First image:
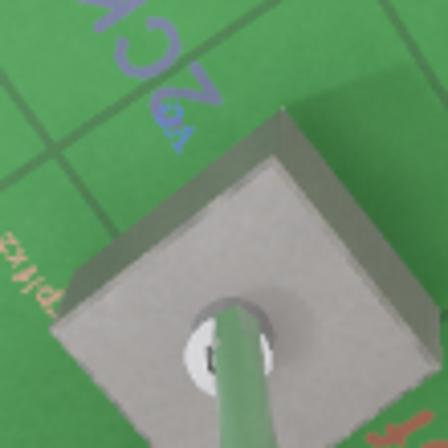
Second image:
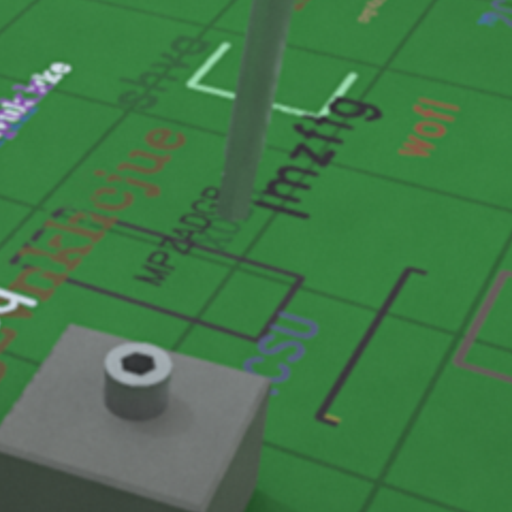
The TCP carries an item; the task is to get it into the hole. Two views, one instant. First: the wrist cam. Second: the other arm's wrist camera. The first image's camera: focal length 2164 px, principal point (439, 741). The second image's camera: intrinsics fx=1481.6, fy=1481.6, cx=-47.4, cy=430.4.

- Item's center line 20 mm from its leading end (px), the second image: (255, 93)
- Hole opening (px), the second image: (138, 363)
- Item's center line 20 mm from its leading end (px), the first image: (242, 394)

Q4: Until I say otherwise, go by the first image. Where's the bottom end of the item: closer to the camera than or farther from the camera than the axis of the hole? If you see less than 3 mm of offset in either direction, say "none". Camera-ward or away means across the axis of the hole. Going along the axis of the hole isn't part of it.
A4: Closer

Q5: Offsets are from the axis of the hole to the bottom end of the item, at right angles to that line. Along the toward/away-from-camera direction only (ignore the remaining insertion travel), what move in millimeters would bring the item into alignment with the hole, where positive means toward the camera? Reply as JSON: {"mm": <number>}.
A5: {"mm": -12.4}
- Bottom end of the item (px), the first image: (234, 327)
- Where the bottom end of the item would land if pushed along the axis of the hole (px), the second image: (216, 350)
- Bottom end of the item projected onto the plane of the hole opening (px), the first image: (249, 256)

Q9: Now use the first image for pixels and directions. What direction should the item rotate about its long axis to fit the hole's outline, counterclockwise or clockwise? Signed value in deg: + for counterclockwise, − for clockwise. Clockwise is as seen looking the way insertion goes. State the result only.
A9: +17

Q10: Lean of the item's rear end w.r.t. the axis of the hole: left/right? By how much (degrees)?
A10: 6° right

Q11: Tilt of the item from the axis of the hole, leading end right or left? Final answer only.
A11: Left
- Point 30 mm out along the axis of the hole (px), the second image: (149, 197)
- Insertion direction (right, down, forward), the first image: [-0.01, -0.49, 0.87]
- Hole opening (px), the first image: (228, 358)
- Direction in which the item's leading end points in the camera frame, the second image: [-0.01, 0.67, 0.74]
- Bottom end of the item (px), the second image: (231, 212)

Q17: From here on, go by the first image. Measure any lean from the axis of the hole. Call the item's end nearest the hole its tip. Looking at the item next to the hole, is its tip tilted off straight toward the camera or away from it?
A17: Its tip is tilted off away from the camera.
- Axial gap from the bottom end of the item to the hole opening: 25.3 mm

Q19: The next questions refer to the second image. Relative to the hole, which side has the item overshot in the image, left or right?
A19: Right
